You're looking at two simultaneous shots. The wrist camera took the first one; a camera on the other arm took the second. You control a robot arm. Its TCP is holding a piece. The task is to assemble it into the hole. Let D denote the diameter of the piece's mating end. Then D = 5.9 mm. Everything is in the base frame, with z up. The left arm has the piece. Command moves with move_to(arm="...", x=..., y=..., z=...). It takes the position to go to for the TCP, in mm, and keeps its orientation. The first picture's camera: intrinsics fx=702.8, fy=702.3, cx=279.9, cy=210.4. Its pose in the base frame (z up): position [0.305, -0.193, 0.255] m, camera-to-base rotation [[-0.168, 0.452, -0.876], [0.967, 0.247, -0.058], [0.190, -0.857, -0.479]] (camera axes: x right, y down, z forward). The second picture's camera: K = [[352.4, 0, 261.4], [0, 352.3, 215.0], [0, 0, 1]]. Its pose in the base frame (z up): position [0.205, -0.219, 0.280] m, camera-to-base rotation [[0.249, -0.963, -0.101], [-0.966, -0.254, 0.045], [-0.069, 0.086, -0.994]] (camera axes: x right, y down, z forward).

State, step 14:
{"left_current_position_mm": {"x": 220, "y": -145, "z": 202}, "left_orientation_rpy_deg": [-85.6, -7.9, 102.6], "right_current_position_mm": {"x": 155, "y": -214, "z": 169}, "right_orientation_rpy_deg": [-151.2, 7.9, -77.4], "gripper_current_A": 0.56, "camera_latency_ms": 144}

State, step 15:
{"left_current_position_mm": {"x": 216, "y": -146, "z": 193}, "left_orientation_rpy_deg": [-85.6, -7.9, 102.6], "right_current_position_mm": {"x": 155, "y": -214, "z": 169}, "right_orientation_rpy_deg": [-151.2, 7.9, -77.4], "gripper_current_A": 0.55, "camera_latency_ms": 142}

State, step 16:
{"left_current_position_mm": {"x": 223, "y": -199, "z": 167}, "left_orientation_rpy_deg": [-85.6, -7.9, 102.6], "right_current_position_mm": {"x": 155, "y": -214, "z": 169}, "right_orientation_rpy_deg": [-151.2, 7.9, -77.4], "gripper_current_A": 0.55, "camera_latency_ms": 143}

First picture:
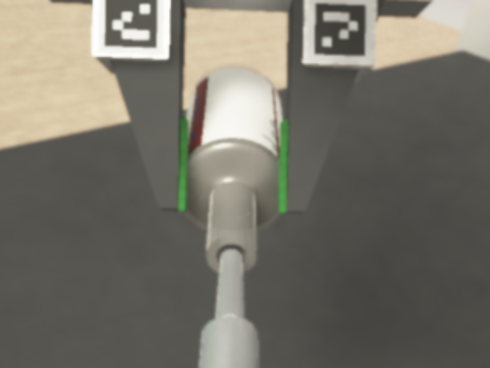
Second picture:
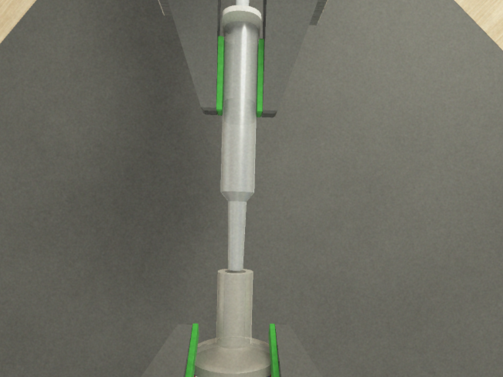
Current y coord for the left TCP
-199 mm

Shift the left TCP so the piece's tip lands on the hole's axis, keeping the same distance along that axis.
move_to(arm="left", x=223, y=-199, z=167)

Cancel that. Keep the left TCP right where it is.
move_to(arm="left", x=223, y=-199, z=167)
